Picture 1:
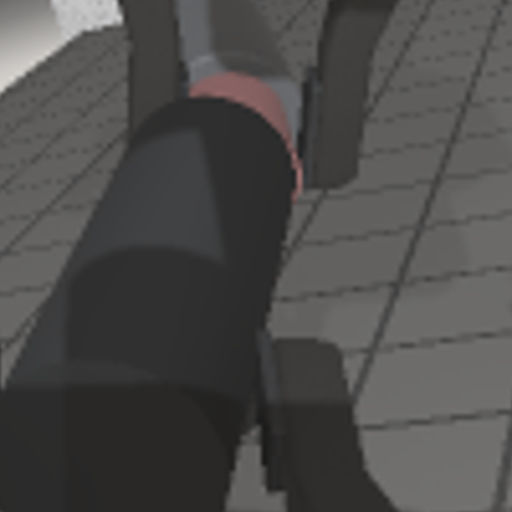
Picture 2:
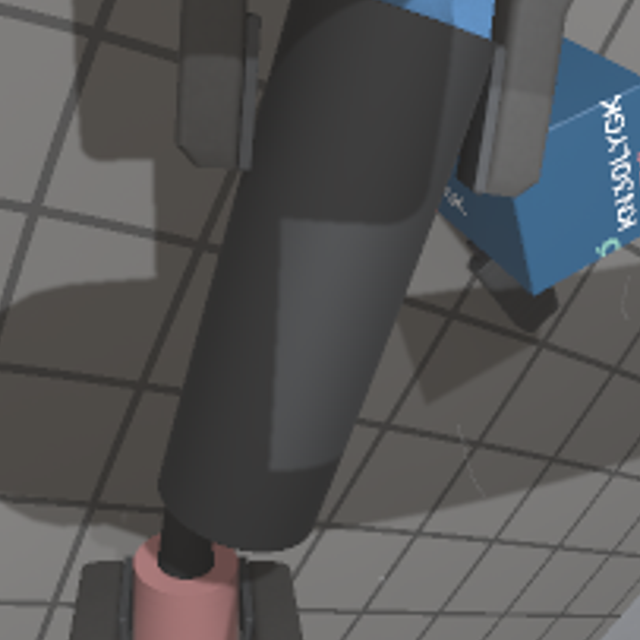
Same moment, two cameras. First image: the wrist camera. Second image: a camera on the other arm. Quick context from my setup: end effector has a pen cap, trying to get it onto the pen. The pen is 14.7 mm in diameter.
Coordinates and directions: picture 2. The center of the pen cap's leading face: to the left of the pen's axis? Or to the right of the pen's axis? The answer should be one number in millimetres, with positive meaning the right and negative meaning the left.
5.9
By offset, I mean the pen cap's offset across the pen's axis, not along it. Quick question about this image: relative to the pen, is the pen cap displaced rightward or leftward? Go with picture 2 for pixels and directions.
It's displaced rightward.
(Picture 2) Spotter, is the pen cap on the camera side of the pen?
Yes
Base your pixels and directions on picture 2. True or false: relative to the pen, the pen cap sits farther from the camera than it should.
False
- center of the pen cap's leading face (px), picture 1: (209, 177)
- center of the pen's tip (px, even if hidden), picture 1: (256, 221)
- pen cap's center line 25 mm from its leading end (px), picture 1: (170, 284)
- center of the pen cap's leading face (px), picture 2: (236, 500)
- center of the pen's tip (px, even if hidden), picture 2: (186, 488)
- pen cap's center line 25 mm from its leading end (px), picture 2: (303, 298)
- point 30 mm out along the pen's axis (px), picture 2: (186, 247)
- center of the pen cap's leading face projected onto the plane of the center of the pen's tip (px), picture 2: (235, 521)
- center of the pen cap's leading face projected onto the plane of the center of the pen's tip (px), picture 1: (207, 166)
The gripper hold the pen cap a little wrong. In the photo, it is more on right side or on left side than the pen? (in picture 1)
Left side
